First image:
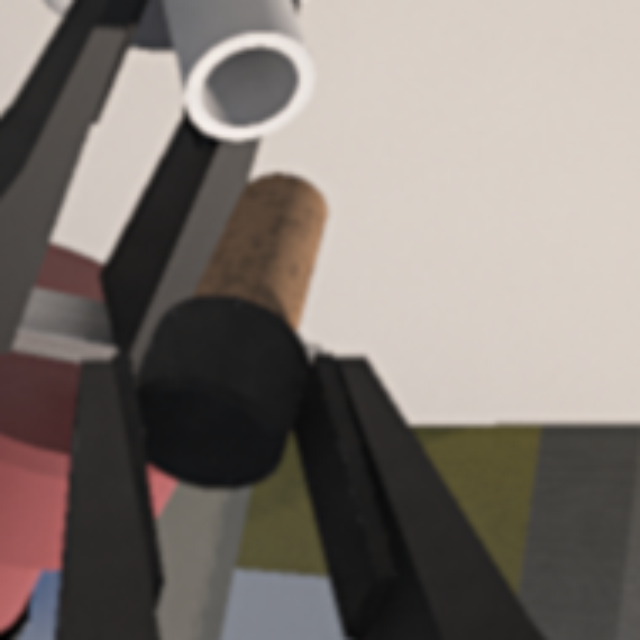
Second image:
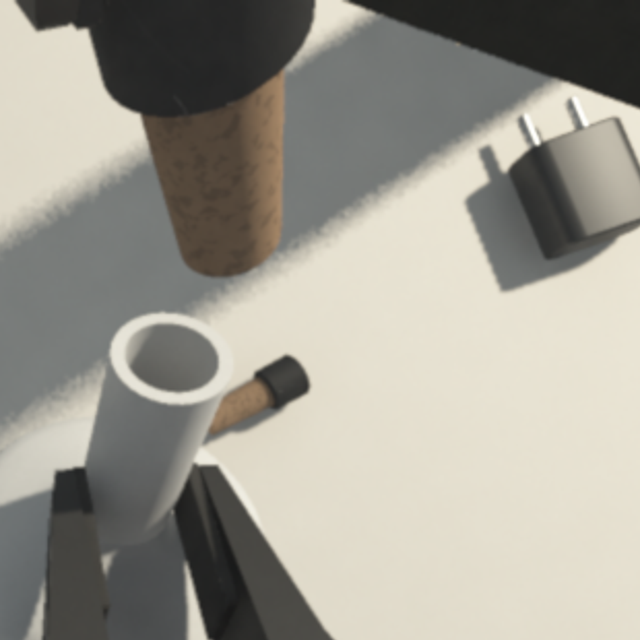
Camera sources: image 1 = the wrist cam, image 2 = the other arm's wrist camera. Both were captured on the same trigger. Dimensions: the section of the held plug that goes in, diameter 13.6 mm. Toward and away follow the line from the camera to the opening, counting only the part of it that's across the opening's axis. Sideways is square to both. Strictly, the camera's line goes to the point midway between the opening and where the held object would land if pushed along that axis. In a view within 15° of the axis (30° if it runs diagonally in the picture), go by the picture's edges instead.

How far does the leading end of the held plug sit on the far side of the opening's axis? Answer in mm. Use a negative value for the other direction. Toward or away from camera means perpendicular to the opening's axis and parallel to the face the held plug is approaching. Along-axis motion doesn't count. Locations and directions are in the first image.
2.4

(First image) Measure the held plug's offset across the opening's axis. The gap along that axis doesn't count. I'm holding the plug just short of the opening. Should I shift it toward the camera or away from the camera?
I should shift it toward the camera.

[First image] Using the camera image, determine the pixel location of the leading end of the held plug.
(282, 208)

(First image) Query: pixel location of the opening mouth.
(249, 88)

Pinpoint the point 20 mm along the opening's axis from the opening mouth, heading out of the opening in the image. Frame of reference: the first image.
(275, 179)

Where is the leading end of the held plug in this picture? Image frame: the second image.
(229, 237)

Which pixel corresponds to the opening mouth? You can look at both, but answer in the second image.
(171, 356)

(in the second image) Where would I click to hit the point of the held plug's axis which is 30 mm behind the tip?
(199, 16)

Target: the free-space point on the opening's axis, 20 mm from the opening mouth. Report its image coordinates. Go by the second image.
(207, 249)

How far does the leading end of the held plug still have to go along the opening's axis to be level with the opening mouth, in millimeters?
23.3 mm

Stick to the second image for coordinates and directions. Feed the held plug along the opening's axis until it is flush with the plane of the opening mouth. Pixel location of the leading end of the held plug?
(183, 365)

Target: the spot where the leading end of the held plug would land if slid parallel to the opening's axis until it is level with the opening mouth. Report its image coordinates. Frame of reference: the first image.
(252, 100)
